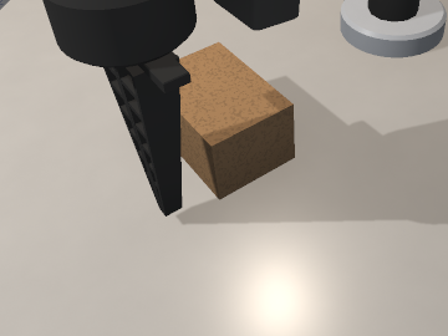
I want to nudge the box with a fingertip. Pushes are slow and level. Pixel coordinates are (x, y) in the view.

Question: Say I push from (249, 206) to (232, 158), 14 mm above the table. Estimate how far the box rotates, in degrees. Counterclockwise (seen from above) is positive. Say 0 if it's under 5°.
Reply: 0
